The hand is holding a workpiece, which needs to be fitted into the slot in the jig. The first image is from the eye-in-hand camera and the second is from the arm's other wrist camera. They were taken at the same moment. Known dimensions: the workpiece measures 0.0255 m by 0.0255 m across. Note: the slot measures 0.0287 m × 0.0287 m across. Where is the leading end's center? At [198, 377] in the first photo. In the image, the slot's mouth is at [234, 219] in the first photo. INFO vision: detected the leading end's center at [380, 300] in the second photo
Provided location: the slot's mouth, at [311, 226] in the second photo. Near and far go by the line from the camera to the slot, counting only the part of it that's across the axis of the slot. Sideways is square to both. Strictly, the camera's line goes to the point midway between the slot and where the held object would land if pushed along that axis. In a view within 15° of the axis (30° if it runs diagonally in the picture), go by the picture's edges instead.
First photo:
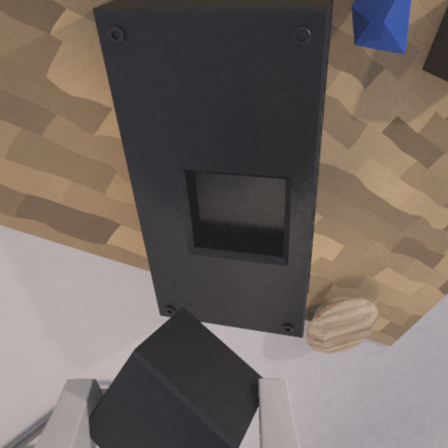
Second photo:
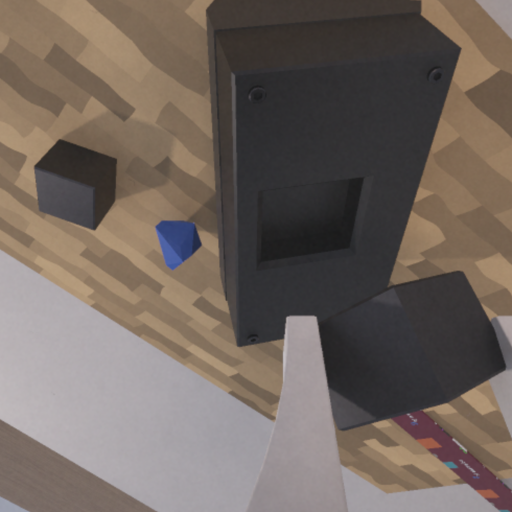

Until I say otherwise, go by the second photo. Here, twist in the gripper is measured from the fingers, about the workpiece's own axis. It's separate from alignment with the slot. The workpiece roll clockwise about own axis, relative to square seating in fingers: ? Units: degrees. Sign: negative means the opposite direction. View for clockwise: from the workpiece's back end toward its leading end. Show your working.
Across its leading end, its midline runs from [340, 320] to [427, 277]
Square in the fingers, that would run from [366, 311] to [397, 286]
So it's rolled about 36° clockwise
=> 36
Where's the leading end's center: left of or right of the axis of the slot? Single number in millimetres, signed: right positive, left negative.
7.4
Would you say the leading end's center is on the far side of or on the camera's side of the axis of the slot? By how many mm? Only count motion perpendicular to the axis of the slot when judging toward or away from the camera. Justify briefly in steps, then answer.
The second photo: leading end at [380, 300], slot at [311, 226]
The first photo: leading end at [198, 377], slot at [234, 219]
Let g be the gap along the axis, d the offset away from the second photo's camera, and s the offset to the right in the second photo
s ≈ 7.4 mm
In the second photo it looks 19.8 mm out along the axis: 0.75 g + 0.66 d - 0.02 s = 19.8
In the first photo it looks 38.2 mm out along the axis: 0.65 g - 0.58 d + 0.5 s = 38.2
Solving: g = 39.7 mm, d = -14.9 mm
=> Camera's side, 14.9 mm
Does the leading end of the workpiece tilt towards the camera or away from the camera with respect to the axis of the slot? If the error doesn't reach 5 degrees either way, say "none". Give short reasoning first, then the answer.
If it were straight, the workpiece would be seen about 59° from end-on
It's seen about 84° from end-on
Its back end leans 84 - 59 = 25° away from the camera, so its leading end points towards the camera
=> Towards
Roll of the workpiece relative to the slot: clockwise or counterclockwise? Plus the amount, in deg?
Clockwise, 29 degrees
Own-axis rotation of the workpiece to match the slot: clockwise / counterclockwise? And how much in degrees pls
Counterclockwise, 29 degrees
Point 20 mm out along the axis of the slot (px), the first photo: [218, 268]
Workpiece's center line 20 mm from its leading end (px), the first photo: [152, 437]
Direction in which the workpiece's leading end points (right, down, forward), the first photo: [0.37, -0.15, 0.92]
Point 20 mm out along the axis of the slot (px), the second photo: [334, 279]
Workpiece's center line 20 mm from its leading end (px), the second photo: [425, 397]
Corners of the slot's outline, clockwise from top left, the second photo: [264, 195], [366, 181], [351, 252], [261, 266]
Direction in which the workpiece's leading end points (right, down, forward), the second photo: [-0.34, -0.87, 0.36]
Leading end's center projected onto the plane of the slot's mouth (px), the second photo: [320, 180]
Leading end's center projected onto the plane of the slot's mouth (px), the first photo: [234, 261]
